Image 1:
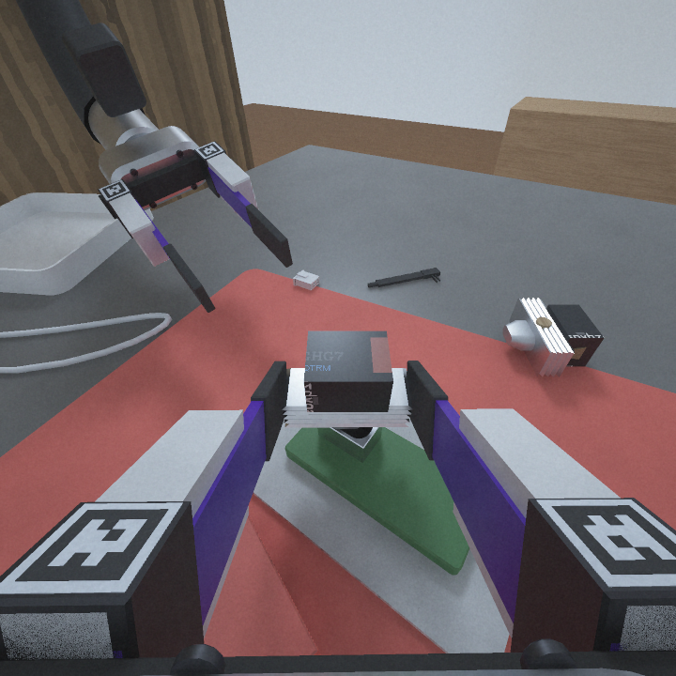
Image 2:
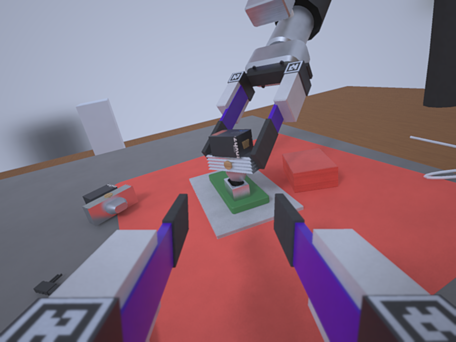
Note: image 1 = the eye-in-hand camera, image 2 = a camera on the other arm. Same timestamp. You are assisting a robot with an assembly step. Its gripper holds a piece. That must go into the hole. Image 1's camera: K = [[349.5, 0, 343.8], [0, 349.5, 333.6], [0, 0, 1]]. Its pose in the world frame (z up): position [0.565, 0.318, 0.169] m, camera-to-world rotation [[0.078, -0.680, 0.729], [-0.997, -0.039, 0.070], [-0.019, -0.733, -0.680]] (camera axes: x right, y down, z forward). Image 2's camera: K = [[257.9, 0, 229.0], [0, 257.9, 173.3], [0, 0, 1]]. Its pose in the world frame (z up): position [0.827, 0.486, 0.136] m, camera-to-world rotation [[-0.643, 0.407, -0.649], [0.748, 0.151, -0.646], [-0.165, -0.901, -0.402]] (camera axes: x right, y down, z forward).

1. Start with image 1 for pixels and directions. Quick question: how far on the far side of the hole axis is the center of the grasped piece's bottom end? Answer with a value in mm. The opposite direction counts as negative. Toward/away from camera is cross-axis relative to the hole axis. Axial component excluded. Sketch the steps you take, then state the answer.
Image 1: lower end at (346, 421), hole at (349, 420)
Image 2: lower end at (237, 179), hole at (235, 181)
Let g be the gap along the axis, d the offset away from image 1's camera, and s the offset to the right in image 1
s ≈ -1.5 mm
In image 1 it looks -0.6 mm out along the axis: 0.55 g + 0.84 d + 0.01 s = -0.6
In image 2 it looks 1.4 mm out along the axis: 0.9 g - 0.34 d + 0.27 s = 1.4
Solving: g = 1.4 mm, d = -1.6 mm
Answer: -1.6
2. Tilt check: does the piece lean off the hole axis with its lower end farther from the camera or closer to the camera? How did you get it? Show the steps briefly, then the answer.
If it were straight, the piece would be seen about 33° from end-on
It's seen about 31° from end-on
Its back end leans 33 - 31 = 2° closer to the camera, so its lower end points farther from the camera
Answer: farther
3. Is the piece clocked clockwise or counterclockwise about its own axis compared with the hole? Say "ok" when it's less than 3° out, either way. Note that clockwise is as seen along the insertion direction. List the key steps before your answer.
Across its lower end, its midline runs from (330, 421) to (361, 421)
Matched to the hole, that would run from (333, 413) to (359, 429)
So it's rolled about 36° counterclockwise
Answer: counterclockwise
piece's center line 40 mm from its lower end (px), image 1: (347, 367)
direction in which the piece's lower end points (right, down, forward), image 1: [-0.01, 0.71, 0.71]
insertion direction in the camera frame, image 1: [0.02, 0.73, 0.68]
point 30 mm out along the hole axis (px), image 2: (230, 153)
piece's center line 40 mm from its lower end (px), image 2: (231, 140)
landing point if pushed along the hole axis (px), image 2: (237, 180)
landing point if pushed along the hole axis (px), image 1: (346, 423)
